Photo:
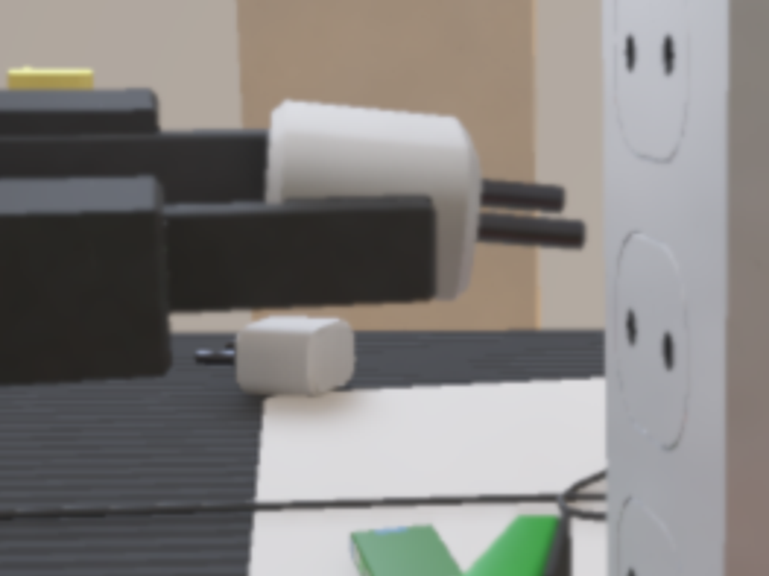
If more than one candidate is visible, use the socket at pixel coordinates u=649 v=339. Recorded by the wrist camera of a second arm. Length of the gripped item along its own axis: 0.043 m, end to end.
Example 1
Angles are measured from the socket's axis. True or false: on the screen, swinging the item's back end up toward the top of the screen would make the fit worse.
True
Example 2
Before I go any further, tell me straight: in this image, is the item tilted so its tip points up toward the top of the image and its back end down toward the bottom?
No
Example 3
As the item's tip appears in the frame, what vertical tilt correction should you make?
Tip tilted up
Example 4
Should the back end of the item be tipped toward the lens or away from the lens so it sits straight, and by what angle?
Toward the lens, 2.9°
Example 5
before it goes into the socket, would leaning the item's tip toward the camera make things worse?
yes
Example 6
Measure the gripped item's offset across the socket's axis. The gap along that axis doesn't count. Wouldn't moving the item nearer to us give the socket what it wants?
Yes
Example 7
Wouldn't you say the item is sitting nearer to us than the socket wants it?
No
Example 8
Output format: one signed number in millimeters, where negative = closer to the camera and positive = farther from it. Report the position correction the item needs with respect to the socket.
-3.1
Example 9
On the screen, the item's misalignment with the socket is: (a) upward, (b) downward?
(a) upward
